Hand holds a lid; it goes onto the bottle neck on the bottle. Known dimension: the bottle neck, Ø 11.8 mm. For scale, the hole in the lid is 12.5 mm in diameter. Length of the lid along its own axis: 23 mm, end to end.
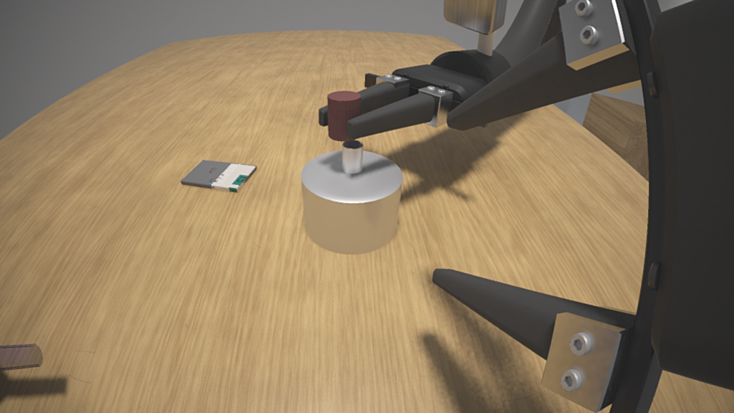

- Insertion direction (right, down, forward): [-0.05, 0.80, 0.59]
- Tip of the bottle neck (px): (352, 144)
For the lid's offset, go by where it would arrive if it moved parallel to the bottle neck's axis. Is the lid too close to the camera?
No.
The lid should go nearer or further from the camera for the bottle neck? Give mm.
Nearer, 2.2 mm.
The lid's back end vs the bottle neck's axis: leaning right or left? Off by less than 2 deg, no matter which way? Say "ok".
ok
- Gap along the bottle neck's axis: 4.7 mm
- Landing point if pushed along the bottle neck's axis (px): (344, 142)
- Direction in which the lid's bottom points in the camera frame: [-0.03, 0.80, 0.60]
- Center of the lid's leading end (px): (344, 134)
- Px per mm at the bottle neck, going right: 1.8
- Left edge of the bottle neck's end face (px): (342, 143)
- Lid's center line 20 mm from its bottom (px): (344, 101)
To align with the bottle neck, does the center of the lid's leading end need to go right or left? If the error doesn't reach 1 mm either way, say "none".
Right
